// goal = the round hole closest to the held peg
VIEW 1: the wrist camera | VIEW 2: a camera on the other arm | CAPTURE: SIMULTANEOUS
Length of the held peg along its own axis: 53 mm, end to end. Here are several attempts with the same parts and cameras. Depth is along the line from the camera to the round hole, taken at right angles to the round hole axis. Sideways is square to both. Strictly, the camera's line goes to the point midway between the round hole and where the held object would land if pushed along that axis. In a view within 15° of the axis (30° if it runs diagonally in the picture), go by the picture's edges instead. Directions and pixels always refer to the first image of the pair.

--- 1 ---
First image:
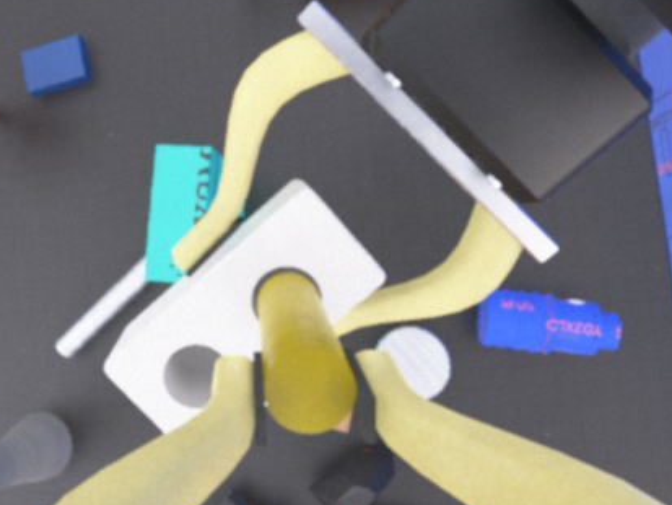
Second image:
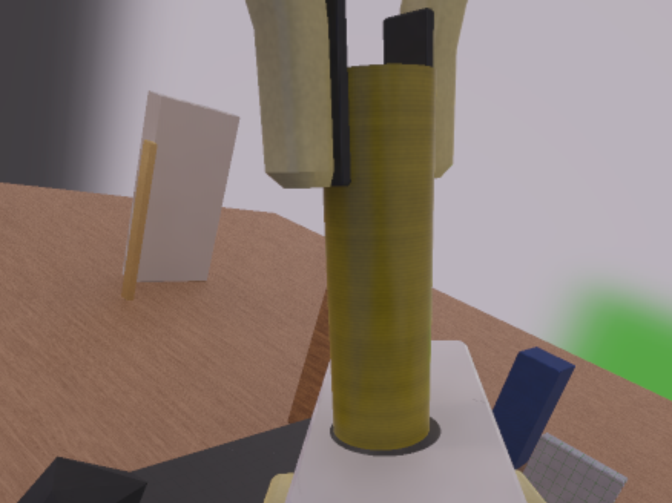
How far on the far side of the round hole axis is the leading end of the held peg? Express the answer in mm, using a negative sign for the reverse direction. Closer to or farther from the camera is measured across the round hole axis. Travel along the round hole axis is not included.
0.5

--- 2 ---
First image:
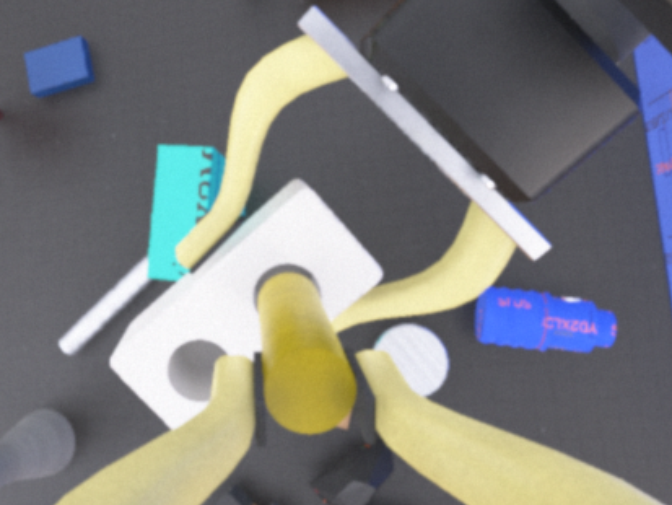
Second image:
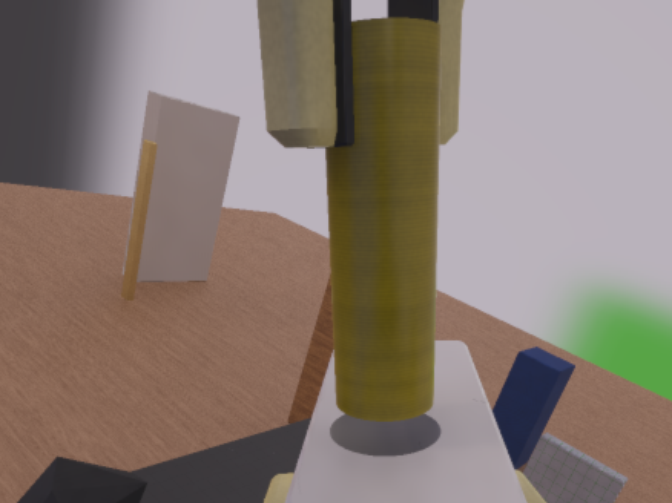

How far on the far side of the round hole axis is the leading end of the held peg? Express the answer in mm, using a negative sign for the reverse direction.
0.0

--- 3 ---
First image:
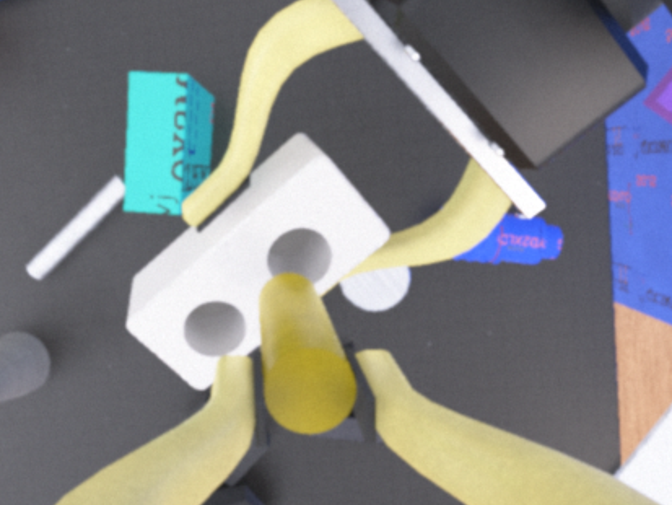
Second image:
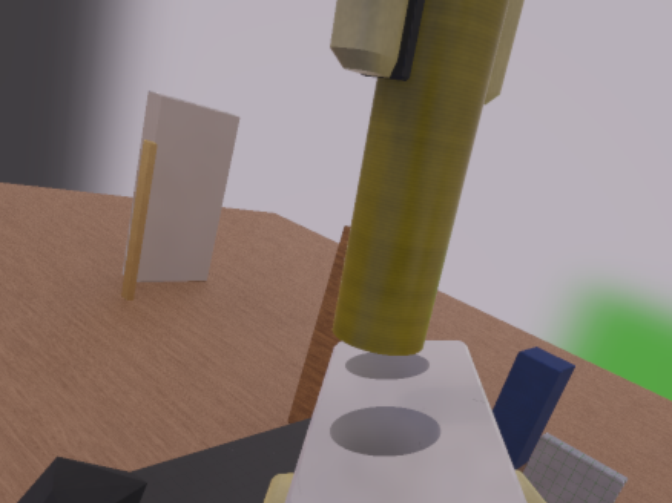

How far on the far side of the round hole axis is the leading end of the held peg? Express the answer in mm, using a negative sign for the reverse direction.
3.7

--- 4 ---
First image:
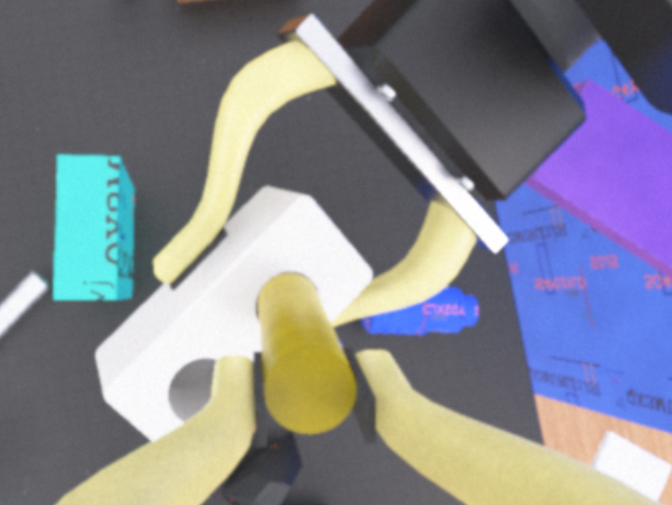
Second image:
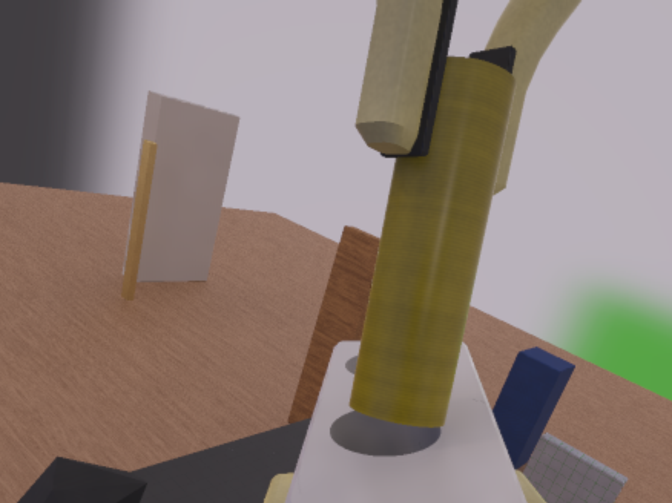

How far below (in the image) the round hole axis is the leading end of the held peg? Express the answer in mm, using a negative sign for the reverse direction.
-1.6

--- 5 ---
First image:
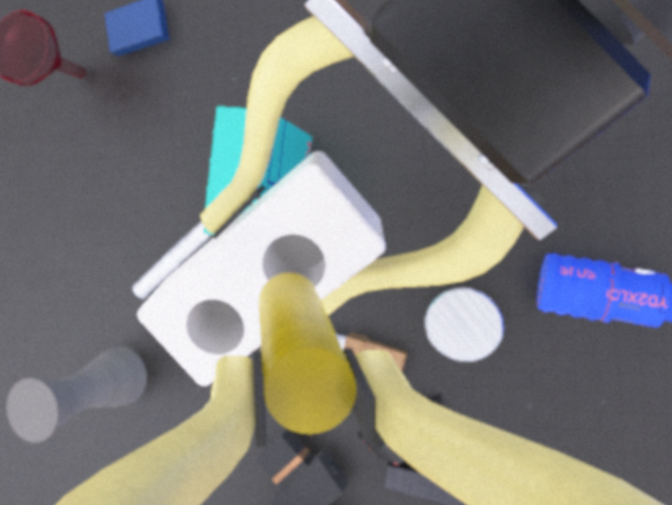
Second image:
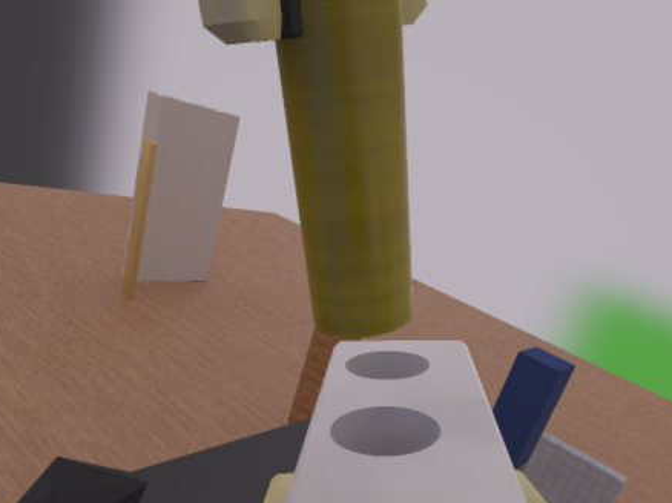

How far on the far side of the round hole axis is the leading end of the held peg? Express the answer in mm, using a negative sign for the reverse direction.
3.7
